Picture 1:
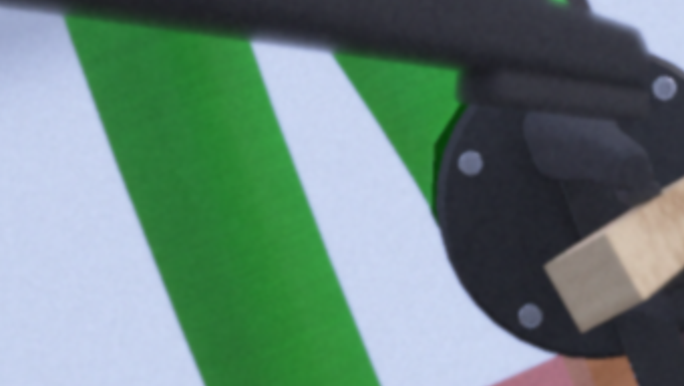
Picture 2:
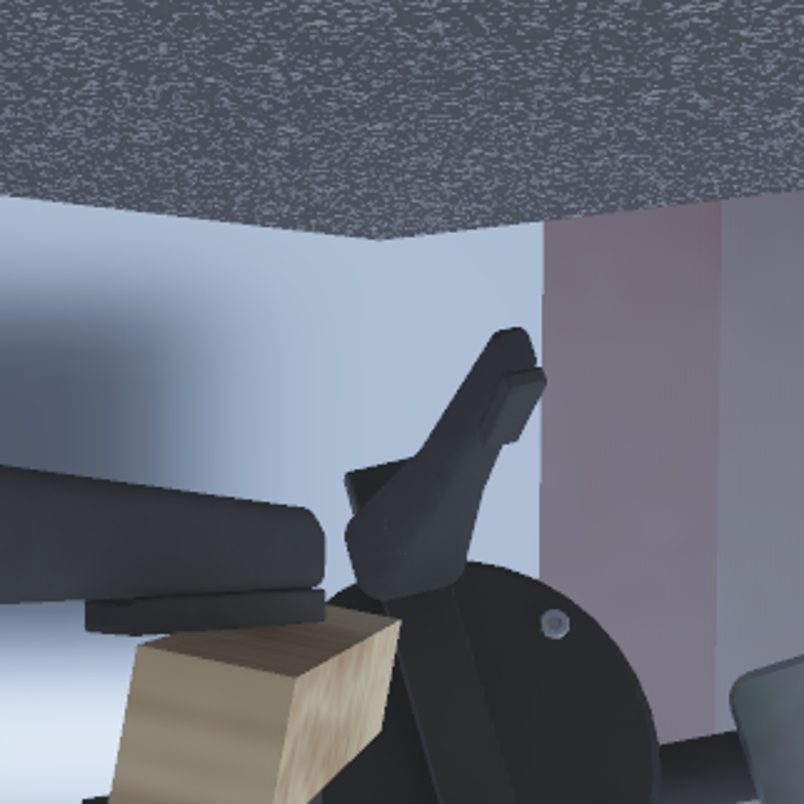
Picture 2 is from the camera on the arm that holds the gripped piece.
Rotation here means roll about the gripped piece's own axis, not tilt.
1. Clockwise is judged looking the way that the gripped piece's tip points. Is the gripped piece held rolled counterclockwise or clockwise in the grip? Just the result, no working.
clockwise
